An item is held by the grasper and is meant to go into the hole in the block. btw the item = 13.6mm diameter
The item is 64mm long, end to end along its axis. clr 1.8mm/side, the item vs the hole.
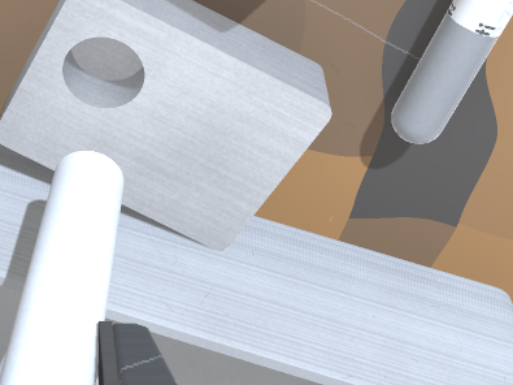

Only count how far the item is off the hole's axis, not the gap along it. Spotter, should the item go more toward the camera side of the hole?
Yes

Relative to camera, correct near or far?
Near

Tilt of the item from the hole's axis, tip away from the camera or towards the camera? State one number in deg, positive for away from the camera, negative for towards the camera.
1
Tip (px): (88, 180)
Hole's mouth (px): (103, 73)
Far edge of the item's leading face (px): (82, 207)
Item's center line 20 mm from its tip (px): (74, 251)
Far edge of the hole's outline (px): (95, 106)
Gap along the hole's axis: 20.0 mm
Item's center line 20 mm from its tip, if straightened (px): (73, 253)
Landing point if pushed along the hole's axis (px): (101, 121)
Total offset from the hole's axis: 11.9 mm
